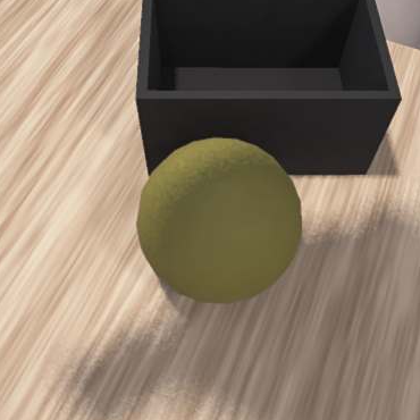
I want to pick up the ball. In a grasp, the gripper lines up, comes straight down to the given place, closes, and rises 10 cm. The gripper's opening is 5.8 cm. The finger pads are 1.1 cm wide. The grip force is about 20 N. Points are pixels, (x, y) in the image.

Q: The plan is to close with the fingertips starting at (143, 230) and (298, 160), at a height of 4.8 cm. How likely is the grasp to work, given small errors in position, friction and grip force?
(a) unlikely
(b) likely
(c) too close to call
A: a
